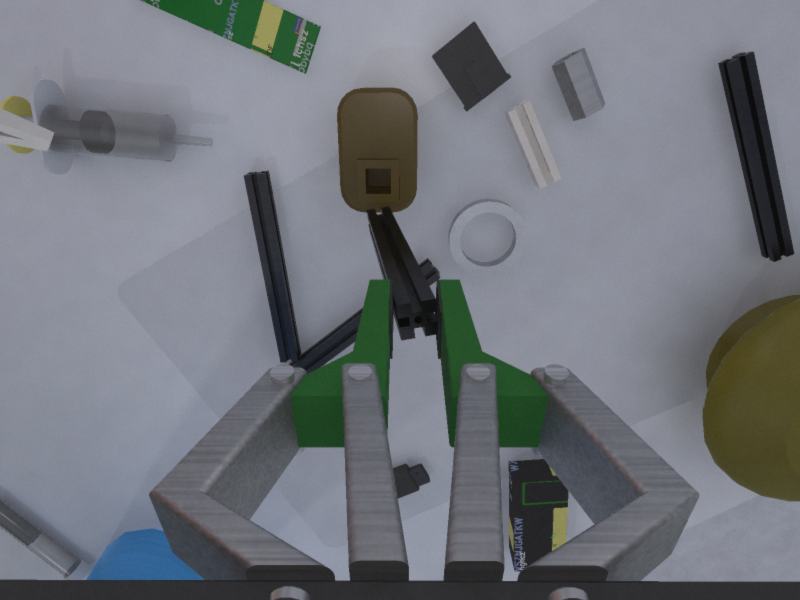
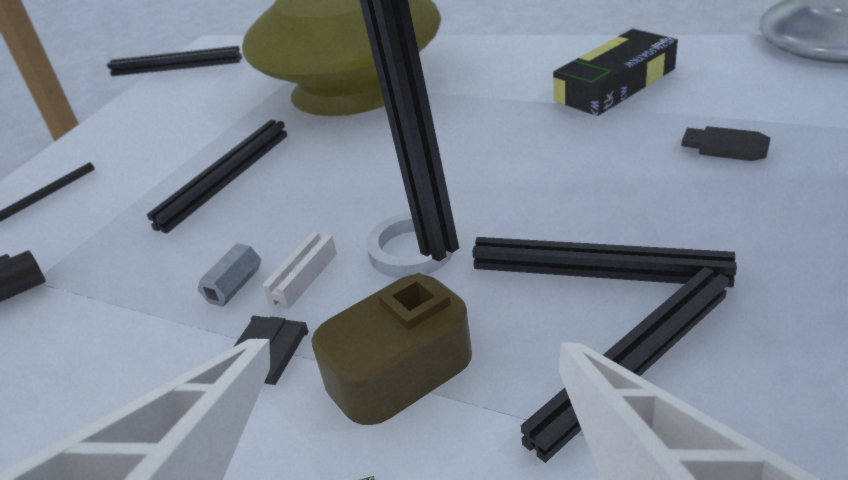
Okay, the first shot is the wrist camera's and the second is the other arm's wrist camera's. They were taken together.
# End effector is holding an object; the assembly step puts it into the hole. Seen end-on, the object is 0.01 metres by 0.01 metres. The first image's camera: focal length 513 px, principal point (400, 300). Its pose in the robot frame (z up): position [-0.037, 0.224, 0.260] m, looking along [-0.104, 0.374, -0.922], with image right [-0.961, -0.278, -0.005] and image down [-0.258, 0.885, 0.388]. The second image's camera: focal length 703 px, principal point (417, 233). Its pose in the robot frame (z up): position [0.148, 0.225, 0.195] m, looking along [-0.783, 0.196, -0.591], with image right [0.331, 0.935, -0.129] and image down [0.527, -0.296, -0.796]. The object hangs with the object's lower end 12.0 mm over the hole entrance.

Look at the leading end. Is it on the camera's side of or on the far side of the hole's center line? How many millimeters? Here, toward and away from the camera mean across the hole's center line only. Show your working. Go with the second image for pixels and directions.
Leading end at (439, 251), hole at (413, 295)
Gap along the axis ≈ 12.0 mm
Pushed straight in, it lands at (443, 276)
Its miss has a component of 14.2 px away from the camera
Scale that way ≈ 1.8 px/mm
Offset = 14.2 / 1.8 = 7.9 mm
=> far side, 7.9 mm

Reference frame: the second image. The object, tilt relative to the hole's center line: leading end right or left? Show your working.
Leading end at (439, 251)
50 mm back along its center line: (410, 121)
If it were straight, that would be at (422, 126)
The difference has a component of 10.3 px left
At about 3.14 px/mm, that's 10.3 / 3.14 = 3.3 mm
Its back end leans asin(3.3 / 50) = 4° that way, so its leading end points right
=> right

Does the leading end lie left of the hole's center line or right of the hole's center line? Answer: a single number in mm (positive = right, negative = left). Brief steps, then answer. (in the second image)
Leading end at (439, 251), hole at (413, 295)
Gap along the axis ≈ 12.0 mm
Pushed straight in, it lands at (443, 276)
Its miss has a component of 32.9 px right
Scale that way ≈ 2.76 px/mm
Offset = 32.9 / 2.76 = 11.9 mm
=> 11.9

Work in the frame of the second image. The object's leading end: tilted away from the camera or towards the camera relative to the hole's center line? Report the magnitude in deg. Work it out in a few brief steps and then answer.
If it were straight, the object would be seen about 52° from end-on
It's seen about 59° from end-on
Its back end leans 59 - 52 = 7° away from the camera, so its leading end points towards the camera
=> towards, 7 degrees

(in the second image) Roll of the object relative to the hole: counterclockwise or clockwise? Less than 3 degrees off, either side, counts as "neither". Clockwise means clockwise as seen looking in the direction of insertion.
counterclockwise

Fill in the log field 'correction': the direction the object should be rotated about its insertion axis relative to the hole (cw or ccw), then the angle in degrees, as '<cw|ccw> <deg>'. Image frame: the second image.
cw 7

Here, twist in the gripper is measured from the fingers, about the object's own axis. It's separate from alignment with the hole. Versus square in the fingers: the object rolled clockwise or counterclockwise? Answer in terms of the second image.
counterclockwise
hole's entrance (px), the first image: (378, 181)
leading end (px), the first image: (379, 219)
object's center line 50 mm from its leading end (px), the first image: (393, 254)
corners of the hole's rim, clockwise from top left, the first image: (365, 168), (390, 168), (391, 194), (365, 194)
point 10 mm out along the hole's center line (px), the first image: (377, 185)
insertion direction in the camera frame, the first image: [0.00, -0.39, 0.92]
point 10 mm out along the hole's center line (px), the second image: (409, 274)
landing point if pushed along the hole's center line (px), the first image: (380, 213)
